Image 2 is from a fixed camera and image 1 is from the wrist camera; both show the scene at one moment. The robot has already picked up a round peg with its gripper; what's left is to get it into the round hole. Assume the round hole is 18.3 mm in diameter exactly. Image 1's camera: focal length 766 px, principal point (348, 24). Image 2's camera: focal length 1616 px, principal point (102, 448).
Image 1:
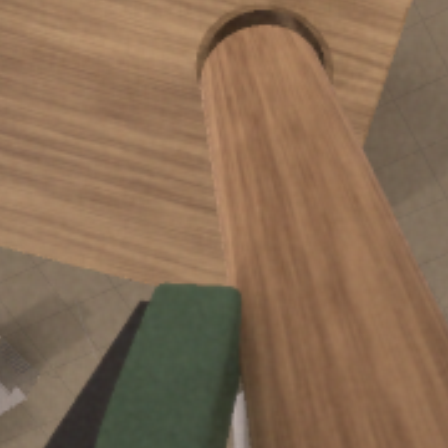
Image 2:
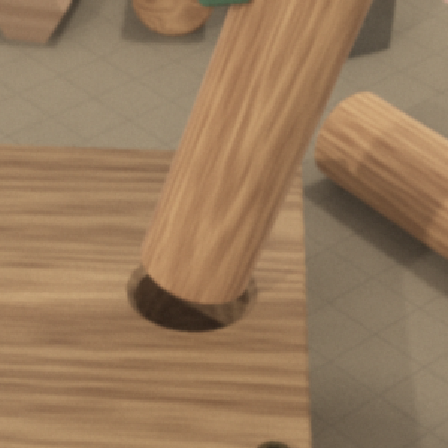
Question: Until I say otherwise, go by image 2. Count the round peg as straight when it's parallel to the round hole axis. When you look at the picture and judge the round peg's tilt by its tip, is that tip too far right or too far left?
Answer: The tip is too far left.
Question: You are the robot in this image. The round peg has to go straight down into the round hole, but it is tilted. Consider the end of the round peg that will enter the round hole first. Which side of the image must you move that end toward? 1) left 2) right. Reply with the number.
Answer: 2
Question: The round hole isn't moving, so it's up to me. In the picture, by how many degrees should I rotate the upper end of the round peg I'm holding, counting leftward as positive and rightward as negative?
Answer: 16°
